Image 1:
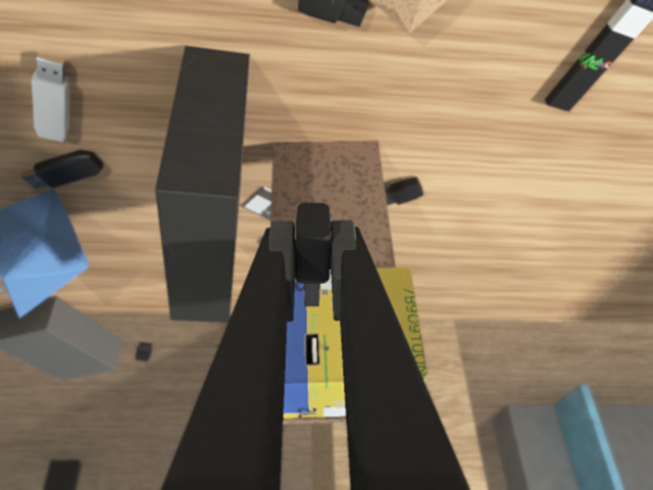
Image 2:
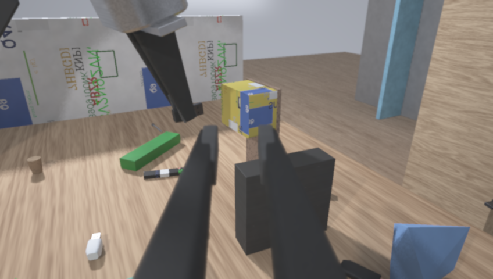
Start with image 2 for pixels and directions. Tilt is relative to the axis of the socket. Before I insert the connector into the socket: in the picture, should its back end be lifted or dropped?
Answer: Lifted

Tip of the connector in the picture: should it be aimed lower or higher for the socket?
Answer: lower

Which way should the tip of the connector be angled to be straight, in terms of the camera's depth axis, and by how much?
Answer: Away from the camera, 4°

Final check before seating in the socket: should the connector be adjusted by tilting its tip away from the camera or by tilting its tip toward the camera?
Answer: It should be adjusted by tilting its tip 4° away from the camera.

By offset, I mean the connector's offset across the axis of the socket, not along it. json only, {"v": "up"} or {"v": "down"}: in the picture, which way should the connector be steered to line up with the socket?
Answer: {"v": "down"}

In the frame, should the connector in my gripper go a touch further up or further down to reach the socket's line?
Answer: down
